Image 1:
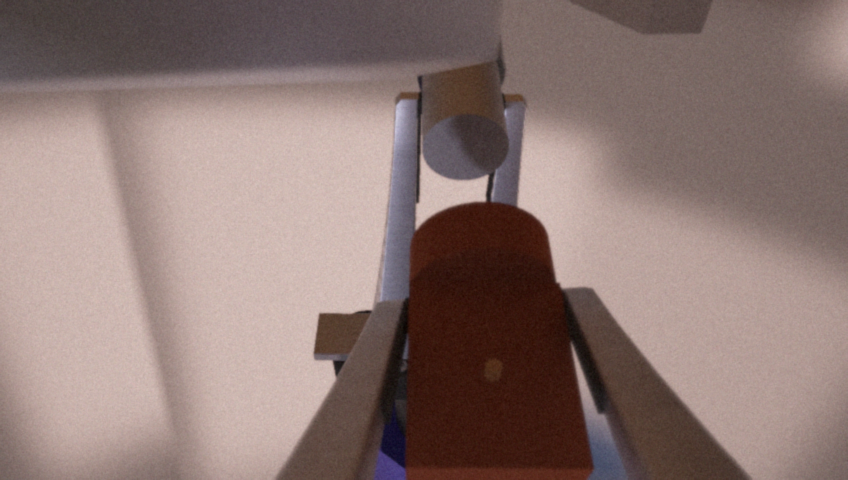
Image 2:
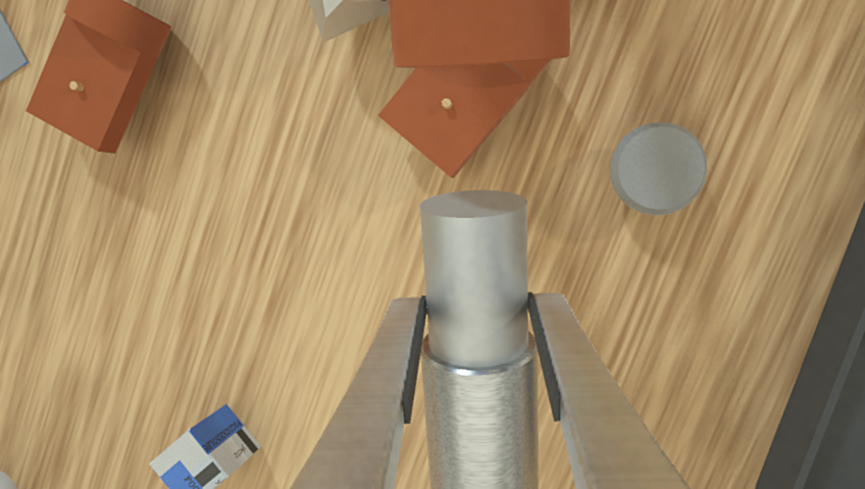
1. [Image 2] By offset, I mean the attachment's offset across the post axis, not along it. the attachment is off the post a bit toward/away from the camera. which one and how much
toward, 5.4 mm

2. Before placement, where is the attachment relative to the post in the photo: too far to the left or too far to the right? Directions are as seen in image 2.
It's too far to the right.
